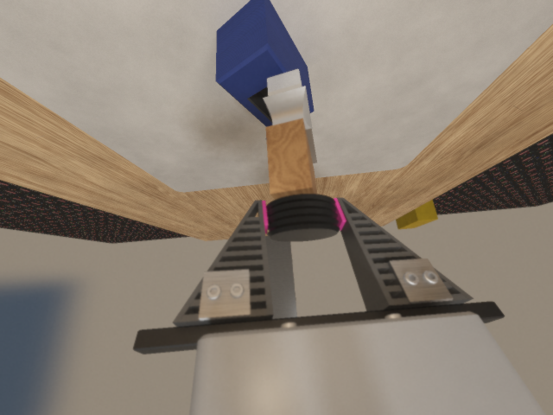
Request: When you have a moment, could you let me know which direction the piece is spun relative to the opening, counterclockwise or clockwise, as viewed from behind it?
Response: Clockwise
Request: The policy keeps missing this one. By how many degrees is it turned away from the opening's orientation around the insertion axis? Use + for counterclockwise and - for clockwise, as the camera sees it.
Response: -17.4°
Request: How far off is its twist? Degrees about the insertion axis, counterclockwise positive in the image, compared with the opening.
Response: -17.4
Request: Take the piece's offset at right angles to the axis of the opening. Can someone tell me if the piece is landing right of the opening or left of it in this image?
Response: It's landing right of it.
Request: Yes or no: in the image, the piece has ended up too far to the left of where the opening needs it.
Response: No
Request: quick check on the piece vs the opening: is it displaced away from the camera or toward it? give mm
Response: toward the camera, 15.8 mm
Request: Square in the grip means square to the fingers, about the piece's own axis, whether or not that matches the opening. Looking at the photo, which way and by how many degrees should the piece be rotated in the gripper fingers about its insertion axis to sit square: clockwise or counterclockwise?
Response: clockwise, 21.0°
